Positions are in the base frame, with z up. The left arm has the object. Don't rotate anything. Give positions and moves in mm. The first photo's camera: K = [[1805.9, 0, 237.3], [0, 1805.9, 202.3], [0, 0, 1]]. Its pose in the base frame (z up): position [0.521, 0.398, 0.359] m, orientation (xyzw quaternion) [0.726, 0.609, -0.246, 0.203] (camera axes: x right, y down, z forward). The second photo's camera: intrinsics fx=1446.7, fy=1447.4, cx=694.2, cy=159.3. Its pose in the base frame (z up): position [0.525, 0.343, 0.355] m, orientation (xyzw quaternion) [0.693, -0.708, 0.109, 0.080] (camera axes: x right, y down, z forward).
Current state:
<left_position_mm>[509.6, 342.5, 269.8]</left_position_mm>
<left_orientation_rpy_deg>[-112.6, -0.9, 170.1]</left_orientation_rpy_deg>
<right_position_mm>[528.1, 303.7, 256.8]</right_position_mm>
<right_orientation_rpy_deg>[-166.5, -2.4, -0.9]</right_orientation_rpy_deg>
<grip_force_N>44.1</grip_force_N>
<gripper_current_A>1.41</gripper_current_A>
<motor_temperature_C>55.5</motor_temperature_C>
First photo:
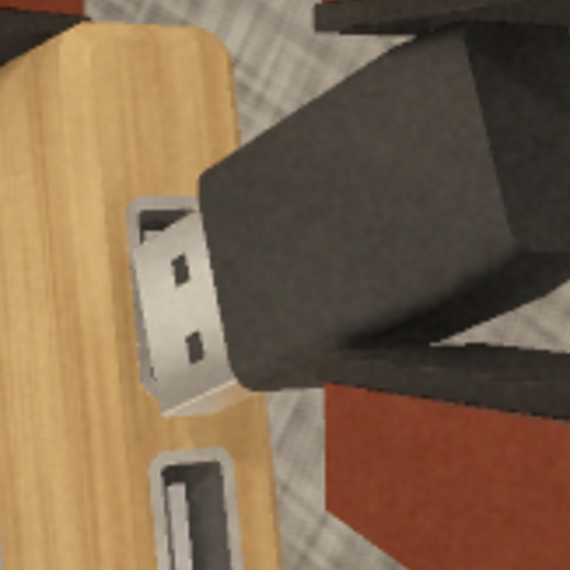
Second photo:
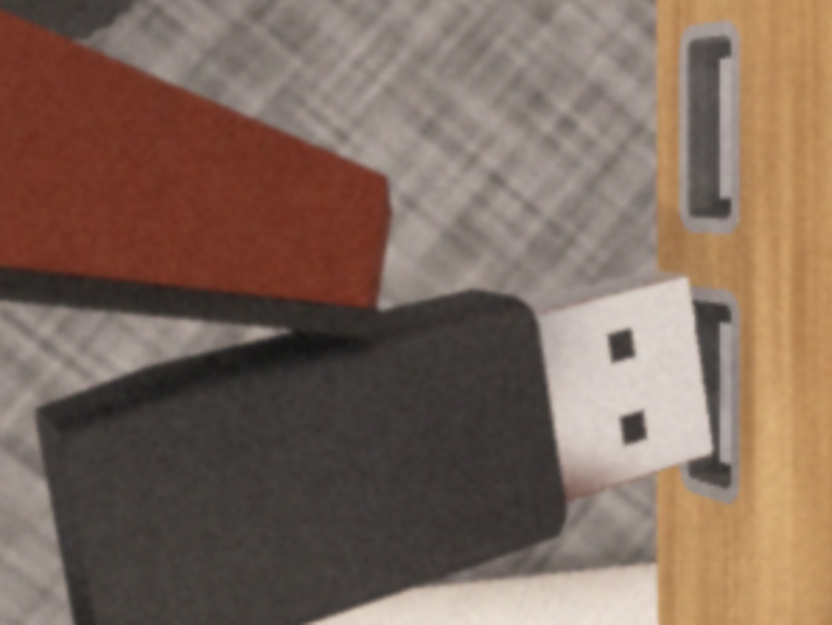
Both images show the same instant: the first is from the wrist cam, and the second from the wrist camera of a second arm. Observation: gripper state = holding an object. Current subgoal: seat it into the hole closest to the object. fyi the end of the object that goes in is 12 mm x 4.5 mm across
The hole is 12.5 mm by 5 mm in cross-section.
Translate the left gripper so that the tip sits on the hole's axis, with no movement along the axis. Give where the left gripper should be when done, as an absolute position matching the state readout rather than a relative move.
[506.8, 343.6, 266.9]
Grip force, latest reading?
44.1 N
